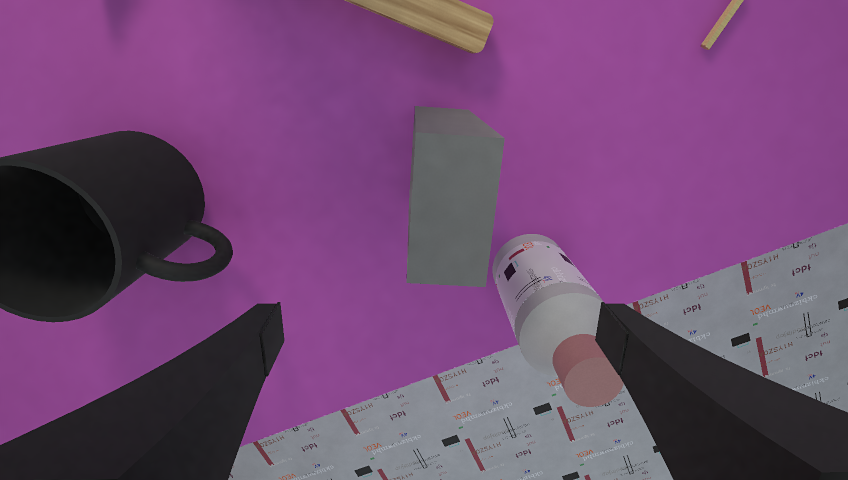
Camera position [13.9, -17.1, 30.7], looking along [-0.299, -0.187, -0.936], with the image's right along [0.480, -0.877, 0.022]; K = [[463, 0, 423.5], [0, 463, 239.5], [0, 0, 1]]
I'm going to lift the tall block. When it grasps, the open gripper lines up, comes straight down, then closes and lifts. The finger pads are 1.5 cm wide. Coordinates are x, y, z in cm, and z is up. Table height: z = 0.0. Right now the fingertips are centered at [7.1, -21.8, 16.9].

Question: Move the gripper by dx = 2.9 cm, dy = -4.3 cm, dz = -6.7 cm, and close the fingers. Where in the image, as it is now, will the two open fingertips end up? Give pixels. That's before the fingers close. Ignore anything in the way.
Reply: [428, 239] and [653, 239]

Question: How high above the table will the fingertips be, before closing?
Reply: 10.1 cm

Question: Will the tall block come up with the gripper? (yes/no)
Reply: no

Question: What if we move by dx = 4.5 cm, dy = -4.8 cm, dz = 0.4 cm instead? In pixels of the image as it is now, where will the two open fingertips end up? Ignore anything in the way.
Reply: [472, 280] and [802, 281]

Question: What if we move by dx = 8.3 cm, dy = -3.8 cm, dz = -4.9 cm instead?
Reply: [483, 136] and [748, 139]
